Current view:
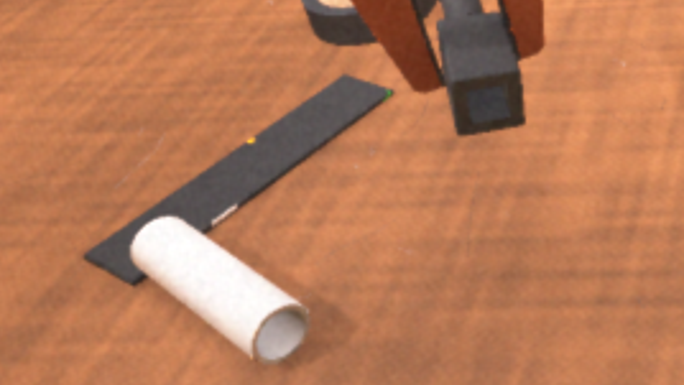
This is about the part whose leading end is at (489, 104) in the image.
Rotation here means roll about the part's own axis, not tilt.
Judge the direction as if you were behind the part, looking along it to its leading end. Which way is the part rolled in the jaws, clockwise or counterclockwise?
counterclockwise
